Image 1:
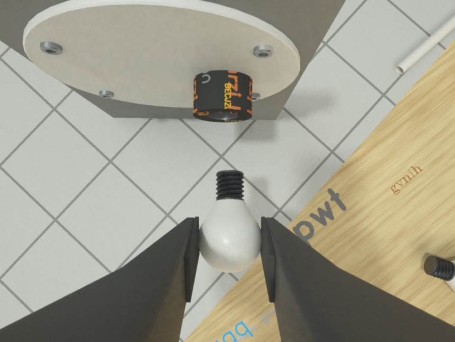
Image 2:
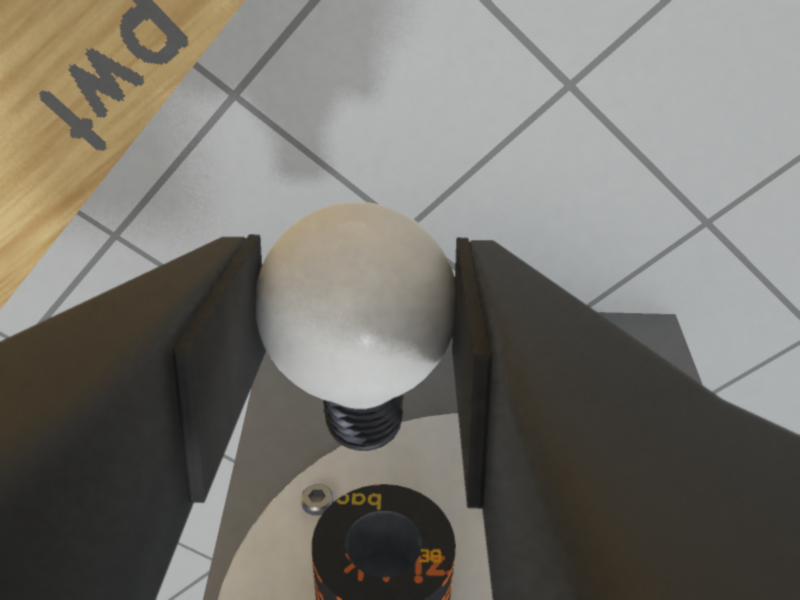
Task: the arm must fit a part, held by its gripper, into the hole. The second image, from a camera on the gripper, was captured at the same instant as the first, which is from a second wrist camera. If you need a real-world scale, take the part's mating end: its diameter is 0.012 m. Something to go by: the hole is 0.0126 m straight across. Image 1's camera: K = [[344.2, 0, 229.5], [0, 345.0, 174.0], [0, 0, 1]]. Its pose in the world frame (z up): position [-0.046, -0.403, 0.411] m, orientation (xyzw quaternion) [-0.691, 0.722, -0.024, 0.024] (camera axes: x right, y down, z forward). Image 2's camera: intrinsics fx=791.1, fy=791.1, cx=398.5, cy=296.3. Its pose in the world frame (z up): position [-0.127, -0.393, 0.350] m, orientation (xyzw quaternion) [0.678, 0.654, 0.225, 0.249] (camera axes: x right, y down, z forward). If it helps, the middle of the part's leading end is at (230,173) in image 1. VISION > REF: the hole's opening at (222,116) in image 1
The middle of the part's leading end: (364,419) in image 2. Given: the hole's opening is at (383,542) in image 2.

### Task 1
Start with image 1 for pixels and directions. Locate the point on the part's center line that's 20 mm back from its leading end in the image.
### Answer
(230,221)

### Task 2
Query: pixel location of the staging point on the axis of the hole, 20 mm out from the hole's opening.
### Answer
(221,165)

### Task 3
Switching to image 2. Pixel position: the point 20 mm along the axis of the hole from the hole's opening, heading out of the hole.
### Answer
(384,464)

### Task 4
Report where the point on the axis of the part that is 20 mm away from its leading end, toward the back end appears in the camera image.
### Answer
(359,337)

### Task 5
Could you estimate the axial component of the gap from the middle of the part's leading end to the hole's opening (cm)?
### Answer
2.24

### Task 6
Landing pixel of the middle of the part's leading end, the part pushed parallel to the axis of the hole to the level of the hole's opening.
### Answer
(365,507)

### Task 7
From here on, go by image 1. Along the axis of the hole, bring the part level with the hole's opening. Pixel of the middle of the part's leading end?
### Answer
(230,120)

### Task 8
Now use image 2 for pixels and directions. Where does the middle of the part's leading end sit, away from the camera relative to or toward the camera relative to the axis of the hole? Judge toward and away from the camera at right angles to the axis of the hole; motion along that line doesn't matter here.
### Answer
away

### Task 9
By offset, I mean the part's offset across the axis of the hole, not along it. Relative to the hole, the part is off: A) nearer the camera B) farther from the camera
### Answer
B

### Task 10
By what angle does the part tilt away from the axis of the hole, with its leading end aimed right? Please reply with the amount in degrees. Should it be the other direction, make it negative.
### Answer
1

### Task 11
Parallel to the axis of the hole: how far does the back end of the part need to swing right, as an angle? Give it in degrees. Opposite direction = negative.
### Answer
1

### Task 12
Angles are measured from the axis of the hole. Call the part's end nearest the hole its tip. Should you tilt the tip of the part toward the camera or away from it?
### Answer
toward

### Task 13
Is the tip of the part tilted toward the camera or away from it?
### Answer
away

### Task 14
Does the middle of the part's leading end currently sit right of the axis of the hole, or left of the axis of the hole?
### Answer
left

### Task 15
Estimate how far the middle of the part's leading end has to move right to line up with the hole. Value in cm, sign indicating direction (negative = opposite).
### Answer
0.30
